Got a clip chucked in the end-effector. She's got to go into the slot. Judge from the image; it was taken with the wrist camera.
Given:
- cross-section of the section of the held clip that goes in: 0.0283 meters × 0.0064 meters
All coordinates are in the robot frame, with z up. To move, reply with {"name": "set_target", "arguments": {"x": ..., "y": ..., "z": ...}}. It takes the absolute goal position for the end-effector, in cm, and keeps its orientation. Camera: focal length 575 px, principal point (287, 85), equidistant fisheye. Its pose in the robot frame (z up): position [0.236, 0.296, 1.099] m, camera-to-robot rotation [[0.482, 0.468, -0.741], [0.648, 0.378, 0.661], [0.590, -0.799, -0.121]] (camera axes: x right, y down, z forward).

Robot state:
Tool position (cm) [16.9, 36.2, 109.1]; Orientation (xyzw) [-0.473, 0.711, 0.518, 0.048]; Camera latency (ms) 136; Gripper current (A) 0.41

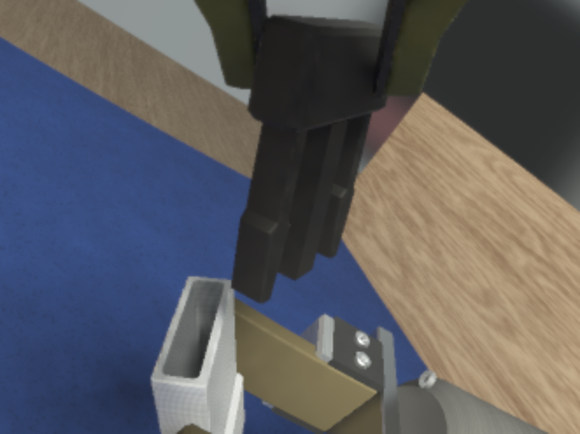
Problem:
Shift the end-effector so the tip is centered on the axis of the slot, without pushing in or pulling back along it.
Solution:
{"name": "set_target", "arguments": {"x": 15.8, "y": 35.2, "z": 108.1}}
